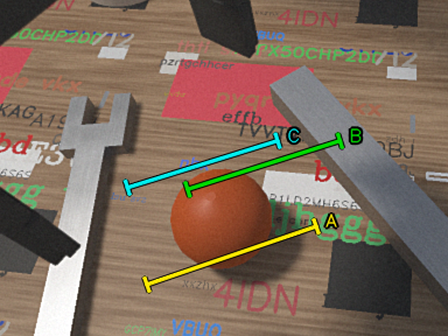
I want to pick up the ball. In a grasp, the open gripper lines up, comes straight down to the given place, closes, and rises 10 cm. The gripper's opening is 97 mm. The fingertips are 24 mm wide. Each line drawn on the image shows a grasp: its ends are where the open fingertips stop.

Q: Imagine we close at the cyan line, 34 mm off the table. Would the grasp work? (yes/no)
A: no
